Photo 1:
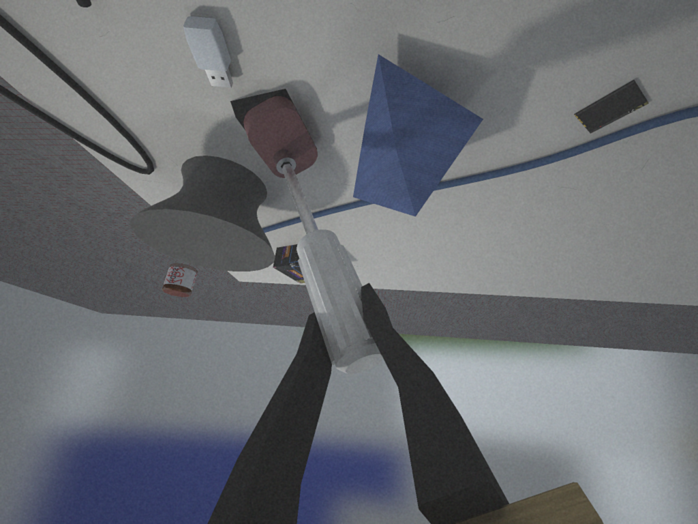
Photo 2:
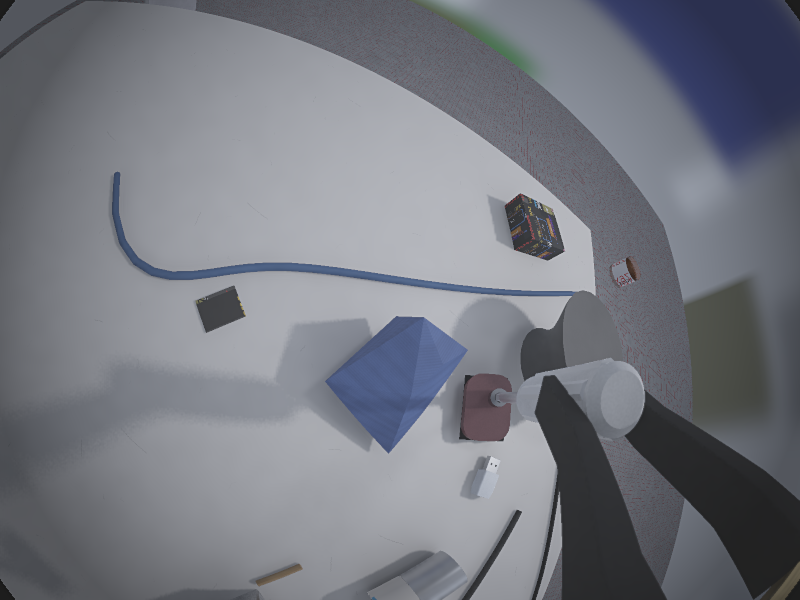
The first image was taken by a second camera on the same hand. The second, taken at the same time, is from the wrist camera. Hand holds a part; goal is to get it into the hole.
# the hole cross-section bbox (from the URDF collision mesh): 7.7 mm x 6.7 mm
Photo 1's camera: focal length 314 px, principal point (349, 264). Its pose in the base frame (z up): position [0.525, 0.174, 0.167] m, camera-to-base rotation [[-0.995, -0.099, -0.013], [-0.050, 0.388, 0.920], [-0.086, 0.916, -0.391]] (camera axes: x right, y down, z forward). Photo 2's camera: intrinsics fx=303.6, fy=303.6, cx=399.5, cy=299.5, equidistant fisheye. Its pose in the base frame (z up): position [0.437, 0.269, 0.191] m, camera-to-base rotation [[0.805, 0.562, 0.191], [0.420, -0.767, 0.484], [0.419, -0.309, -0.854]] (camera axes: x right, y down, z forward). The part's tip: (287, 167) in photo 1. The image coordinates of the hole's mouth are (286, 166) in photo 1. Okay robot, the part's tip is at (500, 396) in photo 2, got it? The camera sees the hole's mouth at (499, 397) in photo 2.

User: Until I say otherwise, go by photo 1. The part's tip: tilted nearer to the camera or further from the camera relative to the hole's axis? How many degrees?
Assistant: 7° further
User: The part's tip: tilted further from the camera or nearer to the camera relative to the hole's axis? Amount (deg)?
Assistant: 7° further
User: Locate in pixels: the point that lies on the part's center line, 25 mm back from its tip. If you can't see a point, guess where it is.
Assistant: (296, 190)
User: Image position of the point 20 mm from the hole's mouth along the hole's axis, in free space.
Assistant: (294, 186)
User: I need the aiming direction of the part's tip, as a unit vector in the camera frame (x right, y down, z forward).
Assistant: [-0.34, -0.74, 0.58]
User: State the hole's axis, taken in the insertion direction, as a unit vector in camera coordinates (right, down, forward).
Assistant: [-0.36, -0.80, 0.48]
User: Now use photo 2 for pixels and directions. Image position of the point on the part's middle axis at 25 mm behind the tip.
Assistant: (510, 397)
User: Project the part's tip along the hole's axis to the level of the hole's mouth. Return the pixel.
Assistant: (499, 397)
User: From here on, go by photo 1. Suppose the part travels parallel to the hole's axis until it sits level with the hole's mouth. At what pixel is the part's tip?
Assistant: (286, 166)
